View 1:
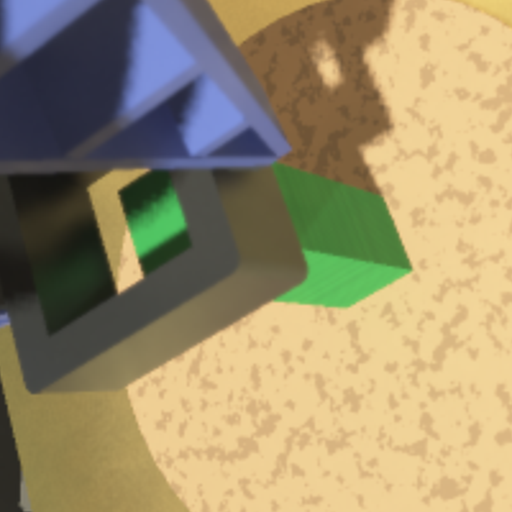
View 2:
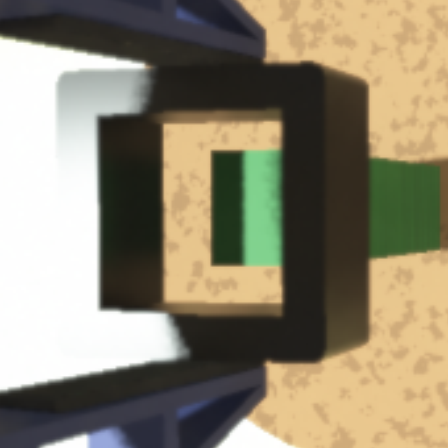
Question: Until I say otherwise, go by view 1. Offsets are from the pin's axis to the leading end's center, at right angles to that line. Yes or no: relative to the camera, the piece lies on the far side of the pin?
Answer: No

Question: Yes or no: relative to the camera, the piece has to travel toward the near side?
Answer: No

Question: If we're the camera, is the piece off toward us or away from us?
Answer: toward us

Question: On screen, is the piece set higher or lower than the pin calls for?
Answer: lower

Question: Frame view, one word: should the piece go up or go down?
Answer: up
